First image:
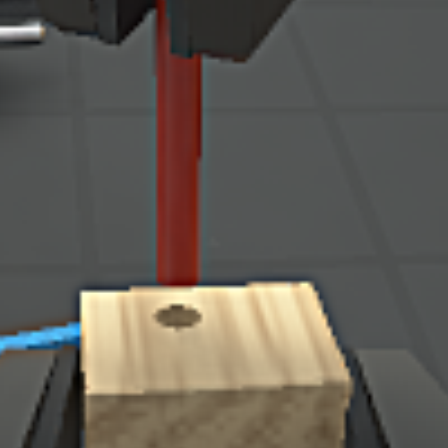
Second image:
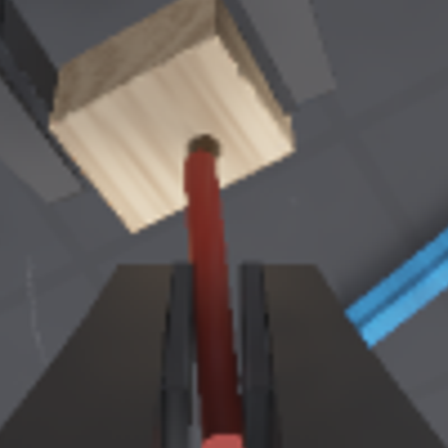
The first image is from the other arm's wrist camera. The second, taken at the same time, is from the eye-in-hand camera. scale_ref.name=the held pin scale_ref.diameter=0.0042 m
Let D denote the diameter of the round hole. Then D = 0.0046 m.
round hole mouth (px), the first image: [177, 316]
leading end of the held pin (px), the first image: [178, 279]
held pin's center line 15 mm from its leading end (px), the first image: [178, 131]
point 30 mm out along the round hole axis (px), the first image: [181, 27]
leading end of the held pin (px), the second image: [200, 164]
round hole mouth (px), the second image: [203, 150]
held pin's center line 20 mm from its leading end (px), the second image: [209, 275]
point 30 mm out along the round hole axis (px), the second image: [204, 302]
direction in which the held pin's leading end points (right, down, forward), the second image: [-0.07, -0.53, 0.85]
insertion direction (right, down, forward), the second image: [-0.02, -0.46, 0.89]
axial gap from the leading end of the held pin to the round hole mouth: 4.8 mm
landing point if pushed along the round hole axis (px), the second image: [200, 143]
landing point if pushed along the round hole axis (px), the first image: [177, 322]

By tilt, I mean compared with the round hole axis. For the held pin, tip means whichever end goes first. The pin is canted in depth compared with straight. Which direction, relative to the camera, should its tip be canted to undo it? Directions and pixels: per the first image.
Away from the camera

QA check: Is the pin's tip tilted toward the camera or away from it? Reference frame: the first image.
The tip is tilted 5° toward the camera.

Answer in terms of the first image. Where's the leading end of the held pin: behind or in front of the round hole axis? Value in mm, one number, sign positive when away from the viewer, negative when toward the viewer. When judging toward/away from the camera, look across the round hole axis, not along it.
-1.1

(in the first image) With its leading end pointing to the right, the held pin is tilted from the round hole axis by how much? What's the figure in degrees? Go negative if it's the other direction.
1

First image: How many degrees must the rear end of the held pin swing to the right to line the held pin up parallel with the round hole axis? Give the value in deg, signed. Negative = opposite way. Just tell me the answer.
1

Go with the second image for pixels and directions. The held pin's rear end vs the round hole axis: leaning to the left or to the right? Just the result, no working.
right

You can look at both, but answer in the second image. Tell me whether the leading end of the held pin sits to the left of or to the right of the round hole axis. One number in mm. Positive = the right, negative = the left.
-0.5
